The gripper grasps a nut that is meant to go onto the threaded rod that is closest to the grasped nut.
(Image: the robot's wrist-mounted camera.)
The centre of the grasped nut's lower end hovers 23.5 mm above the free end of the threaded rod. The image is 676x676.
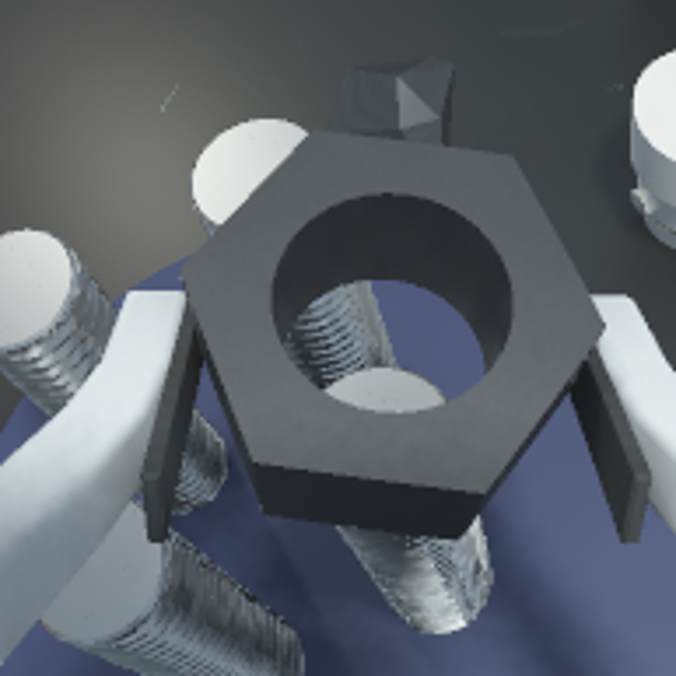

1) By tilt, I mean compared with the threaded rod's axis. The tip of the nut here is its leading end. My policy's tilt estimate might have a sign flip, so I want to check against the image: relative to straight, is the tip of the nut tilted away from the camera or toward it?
The tip is tilted away from the camera.
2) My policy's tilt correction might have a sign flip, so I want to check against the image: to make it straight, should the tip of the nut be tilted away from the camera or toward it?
The tip should be tilted toward the camera.
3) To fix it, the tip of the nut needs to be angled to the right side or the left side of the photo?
It needs to be angled to the right side.
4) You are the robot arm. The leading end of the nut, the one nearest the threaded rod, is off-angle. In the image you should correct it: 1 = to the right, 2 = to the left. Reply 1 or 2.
1
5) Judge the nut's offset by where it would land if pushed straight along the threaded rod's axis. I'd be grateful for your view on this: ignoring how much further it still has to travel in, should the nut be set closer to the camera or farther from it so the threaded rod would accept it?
farther
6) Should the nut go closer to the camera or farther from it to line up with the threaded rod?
Farther
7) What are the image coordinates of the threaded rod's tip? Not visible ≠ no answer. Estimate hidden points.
(376, 439)
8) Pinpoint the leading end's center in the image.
(382, 372)
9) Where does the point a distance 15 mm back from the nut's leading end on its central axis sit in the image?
(389, 319)
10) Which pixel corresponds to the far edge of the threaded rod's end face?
(351, 373)
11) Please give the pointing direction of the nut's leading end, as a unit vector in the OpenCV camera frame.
[0.00, 0.41, 0.91]
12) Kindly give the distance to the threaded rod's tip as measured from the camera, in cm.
15.0 cm
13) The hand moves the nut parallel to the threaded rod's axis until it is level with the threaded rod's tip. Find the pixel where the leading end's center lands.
(406, 439)
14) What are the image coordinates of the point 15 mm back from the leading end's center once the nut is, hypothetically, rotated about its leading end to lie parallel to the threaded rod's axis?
(362, 316)
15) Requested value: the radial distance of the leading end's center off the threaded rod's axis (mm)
4.2
